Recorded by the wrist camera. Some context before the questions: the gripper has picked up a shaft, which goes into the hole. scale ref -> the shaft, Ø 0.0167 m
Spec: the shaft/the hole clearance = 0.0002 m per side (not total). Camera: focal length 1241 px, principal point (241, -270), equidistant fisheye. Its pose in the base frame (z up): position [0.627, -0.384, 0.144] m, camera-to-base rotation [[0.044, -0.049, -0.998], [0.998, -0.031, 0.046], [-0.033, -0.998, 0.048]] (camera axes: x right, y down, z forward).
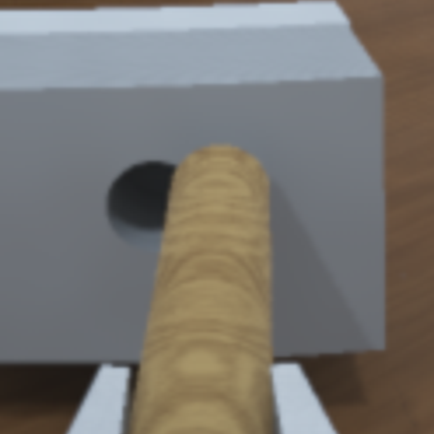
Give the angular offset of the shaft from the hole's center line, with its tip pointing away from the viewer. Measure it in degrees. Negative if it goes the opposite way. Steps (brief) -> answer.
If it were straight, the shaft would be seen about 18° from end-on
It's seen about 24° from end-on
Its tail end leans 24 - 18 = 6° away from the viewer, so its tip points toward the viewer
Answer: -6
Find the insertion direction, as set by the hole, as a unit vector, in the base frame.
[-1.00, 0.00, 0.00]
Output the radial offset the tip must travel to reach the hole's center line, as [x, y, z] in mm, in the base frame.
[0.0, -11.6, -4.6]
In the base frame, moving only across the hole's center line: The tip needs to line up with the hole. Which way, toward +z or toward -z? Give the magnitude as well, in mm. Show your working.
Move to the right ≈ -11.4 mm, along [0.00, 1.00, -0.04]
Move away from the viewer ≈ 5.0 mm, along [0.00, -0.04, -1.00]
z: -11.4 × -0.04 + 5.0 × -1.0 = -4.5 mm
Answer: 4.5 mm -z
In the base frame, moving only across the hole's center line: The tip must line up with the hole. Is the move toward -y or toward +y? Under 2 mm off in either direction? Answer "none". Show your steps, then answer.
Move to the right ≈ -11.4 mm, along [0.00, 1.00, -0.04]
Move away from the viewer ≈ 5.0 mm, along [0.00, -0.04, -1.00]
y: -11.4 × 1.0 + 5.0 × -0.04 = -11.6 mm
Answer: -y
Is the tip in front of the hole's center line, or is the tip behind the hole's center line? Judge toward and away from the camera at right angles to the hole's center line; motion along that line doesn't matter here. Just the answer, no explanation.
in front
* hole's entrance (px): (154, 206)
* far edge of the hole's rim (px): (155, 251)
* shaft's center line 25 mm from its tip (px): (215, 253)
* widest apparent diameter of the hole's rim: 98 px
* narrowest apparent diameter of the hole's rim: 90 px
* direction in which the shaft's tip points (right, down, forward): [0.01, -0.04, 1.00]
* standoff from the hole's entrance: 5.1 mm
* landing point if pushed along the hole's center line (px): (219, 180)
